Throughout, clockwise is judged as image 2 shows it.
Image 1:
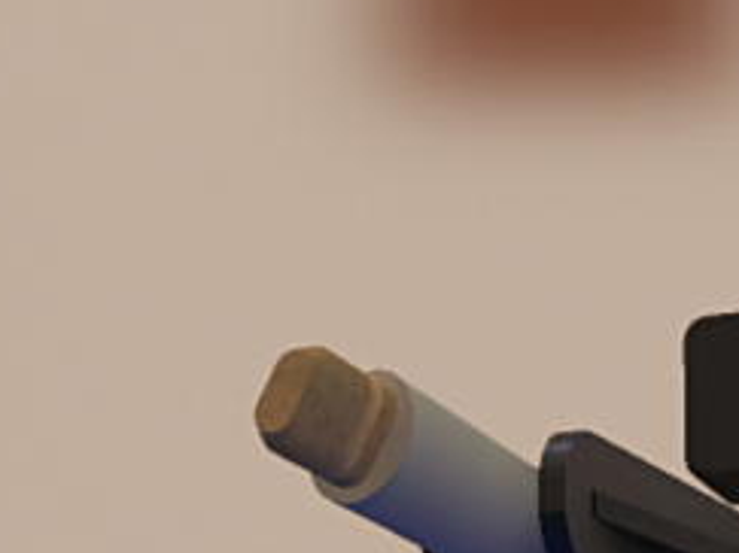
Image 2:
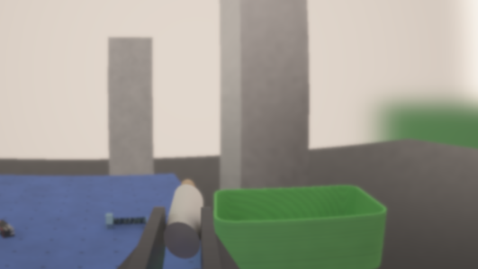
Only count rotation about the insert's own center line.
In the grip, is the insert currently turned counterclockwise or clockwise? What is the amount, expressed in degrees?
24 degrees counterclockwise
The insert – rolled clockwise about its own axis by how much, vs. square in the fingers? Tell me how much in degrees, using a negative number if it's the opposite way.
-24
